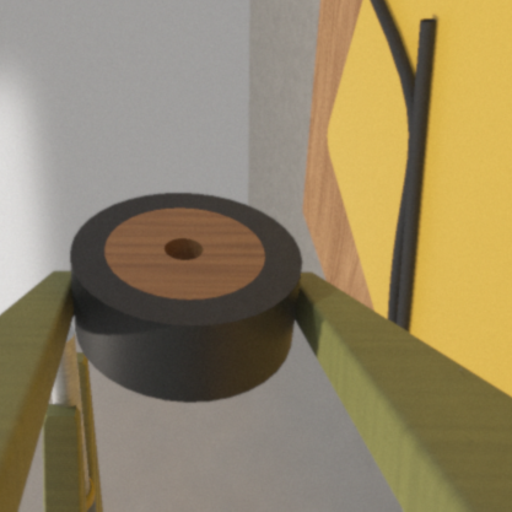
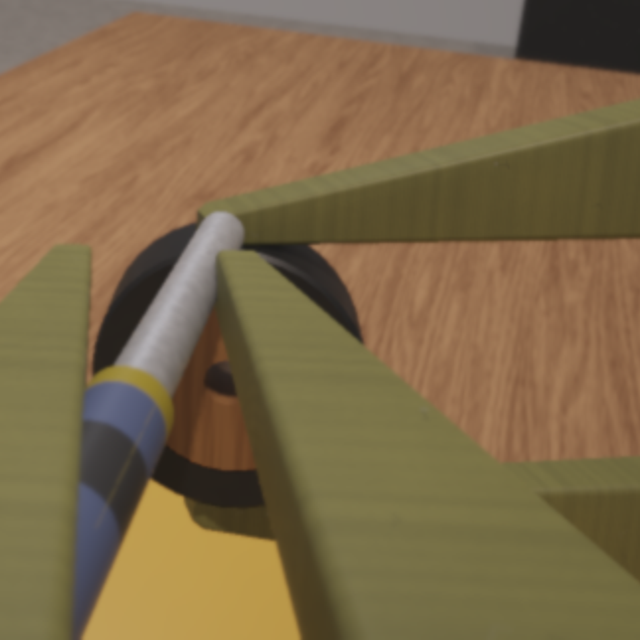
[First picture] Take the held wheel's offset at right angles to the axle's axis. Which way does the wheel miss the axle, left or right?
right

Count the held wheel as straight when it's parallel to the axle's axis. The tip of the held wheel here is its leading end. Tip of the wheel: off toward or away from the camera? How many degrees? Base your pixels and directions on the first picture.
Toward, 6°

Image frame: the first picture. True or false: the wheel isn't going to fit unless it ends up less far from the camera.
False

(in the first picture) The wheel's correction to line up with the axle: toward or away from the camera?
Away

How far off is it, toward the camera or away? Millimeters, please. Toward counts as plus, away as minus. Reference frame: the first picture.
+3.3 mm
